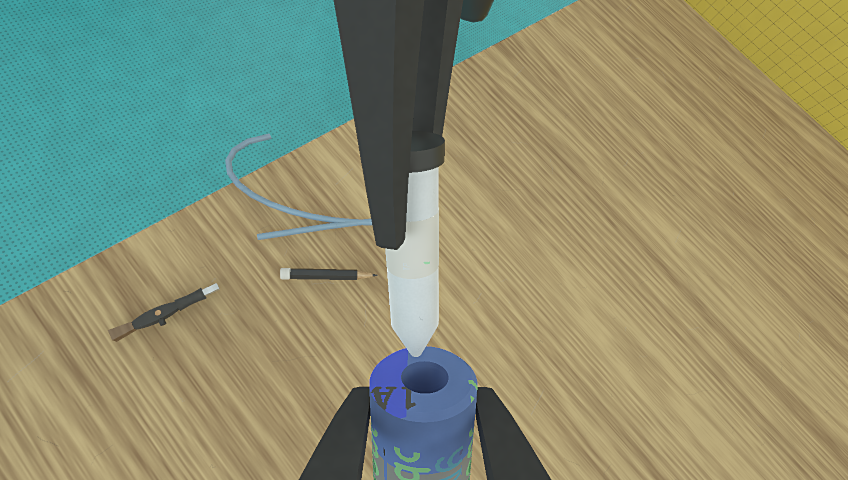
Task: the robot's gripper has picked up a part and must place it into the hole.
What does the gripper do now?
Swing the part's back end 8° to the far side, pivoting on its leading end. Move the part 3.2 mm right and 3.9 mm to the near side. Then slide it straight in.
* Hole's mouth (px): (424, 376)
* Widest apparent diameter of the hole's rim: 47 px
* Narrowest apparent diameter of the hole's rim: 32 px
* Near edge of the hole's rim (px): (424, 393)
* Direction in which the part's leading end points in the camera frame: [0.02, 0.87, 0.50]
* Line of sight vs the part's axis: 45°
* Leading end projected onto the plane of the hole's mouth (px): (415, 369)
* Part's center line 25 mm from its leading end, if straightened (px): (416, 290)
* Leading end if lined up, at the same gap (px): (425, 360)
